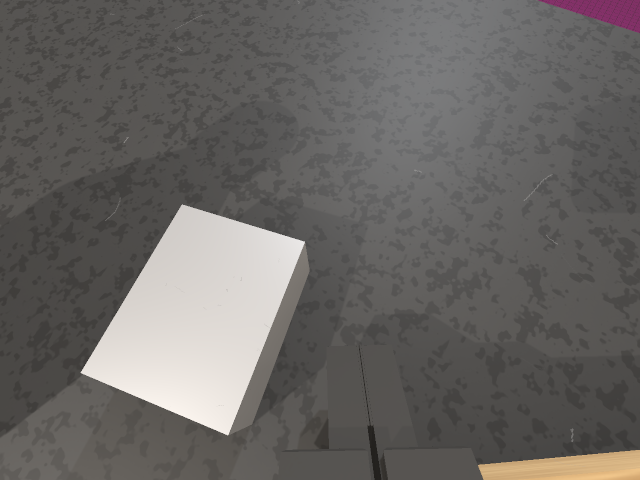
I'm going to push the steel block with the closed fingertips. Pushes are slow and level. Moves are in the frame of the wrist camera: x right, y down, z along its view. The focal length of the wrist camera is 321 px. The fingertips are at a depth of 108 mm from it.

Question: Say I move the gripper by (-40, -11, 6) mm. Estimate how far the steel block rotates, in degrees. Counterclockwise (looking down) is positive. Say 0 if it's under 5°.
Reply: 0

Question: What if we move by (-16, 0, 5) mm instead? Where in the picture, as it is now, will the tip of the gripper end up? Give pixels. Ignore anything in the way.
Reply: (310, 356)

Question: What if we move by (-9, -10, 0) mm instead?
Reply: (331, 332)

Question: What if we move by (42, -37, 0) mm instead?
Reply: (483, 250)
